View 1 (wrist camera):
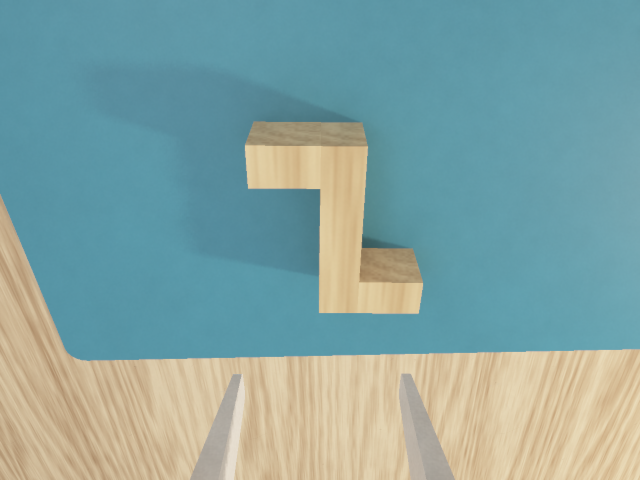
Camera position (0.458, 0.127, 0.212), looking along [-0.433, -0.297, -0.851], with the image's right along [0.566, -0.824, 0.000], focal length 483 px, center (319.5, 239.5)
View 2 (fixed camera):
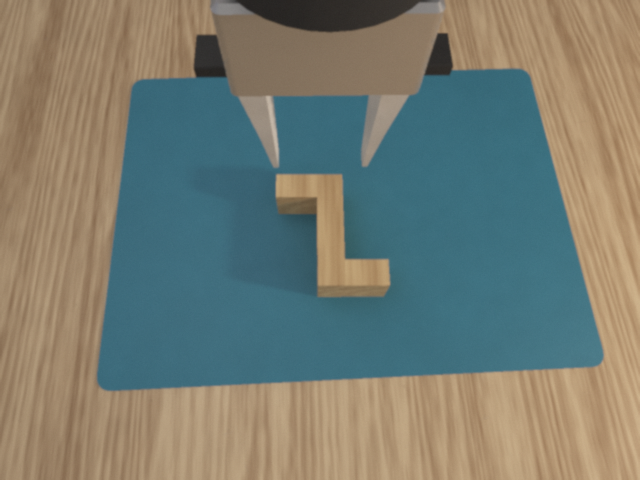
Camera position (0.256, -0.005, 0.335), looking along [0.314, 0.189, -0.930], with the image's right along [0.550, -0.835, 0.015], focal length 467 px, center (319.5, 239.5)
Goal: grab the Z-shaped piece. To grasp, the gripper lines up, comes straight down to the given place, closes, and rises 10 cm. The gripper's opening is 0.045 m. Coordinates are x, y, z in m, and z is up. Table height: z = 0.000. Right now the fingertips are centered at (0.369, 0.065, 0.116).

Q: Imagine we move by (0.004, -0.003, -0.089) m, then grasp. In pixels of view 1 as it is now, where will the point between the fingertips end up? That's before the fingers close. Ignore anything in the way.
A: (331, 224)

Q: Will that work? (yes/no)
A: yes
